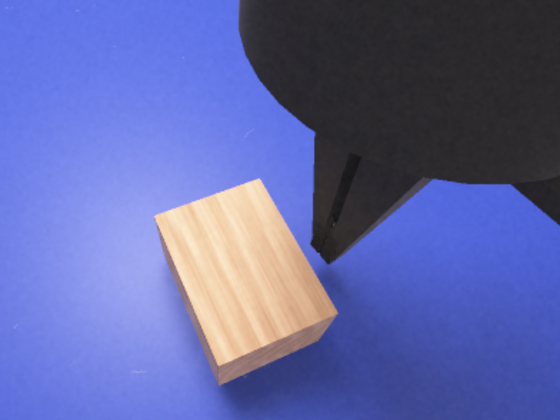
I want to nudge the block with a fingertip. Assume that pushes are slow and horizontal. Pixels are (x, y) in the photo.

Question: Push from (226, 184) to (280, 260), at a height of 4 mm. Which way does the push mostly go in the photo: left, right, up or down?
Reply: down

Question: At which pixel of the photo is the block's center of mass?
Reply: (239, 280)

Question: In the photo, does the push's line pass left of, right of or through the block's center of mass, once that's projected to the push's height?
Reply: Right of it

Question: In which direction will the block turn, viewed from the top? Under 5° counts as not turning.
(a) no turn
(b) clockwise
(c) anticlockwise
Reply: b
